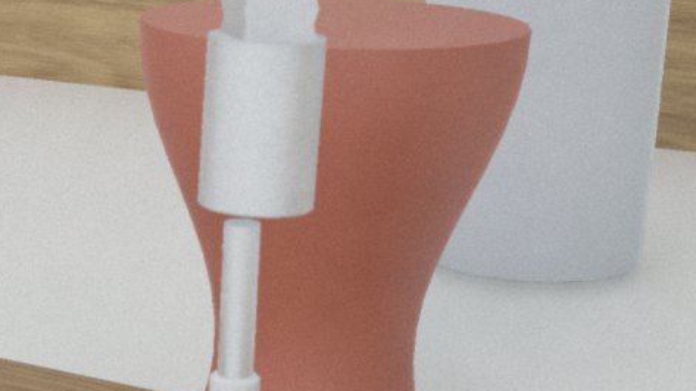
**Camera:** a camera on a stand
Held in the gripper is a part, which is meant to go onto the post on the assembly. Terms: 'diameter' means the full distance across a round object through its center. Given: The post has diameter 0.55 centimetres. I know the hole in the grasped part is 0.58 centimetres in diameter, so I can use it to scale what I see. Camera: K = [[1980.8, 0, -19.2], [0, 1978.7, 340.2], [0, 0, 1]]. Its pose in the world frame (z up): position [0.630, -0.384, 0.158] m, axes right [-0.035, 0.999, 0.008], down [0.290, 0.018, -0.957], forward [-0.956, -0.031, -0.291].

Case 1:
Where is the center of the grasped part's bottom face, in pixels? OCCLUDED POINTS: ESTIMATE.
(255, 205)

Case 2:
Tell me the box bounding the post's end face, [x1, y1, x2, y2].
[224, 218, 260, 227]

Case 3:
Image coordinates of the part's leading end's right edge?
(313, 208)

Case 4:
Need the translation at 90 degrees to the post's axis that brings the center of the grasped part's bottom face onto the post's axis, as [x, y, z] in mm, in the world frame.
[-35.7, 2.0, 0.0]

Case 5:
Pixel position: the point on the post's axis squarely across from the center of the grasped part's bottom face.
(245, 152)

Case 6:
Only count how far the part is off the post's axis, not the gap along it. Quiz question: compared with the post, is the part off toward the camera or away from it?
Toward it

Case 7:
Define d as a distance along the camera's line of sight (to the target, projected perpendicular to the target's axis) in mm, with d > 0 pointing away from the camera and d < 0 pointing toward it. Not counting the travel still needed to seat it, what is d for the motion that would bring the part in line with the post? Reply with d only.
35.7

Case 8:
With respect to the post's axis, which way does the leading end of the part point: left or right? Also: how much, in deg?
1.2 deg left

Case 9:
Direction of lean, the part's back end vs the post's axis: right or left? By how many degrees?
1.2 deg right

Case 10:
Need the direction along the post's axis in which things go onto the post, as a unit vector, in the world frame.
[0.00, 0.00, -1.00]

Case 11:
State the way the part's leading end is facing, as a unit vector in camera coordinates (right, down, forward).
[-0.03, 0.96, 0.29]

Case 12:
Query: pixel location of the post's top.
(242, 223)

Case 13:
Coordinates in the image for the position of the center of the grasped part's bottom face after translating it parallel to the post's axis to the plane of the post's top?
(251, 284)

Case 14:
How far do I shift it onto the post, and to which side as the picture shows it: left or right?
1.7 mm to the left

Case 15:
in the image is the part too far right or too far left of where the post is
too far right

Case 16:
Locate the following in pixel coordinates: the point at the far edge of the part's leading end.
(255, 193)

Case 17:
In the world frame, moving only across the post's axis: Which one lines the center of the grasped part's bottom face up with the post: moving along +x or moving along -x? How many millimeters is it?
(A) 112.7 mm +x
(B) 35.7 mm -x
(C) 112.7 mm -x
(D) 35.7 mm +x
B

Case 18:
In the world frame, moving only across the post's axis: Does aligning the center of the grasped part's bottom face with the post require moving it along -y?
No

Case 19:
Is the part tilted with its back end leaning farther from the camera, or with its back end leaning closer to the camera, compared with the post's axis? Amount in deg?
0.3 deg farther

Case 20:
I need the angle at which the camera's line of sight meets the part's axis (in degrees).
77.5
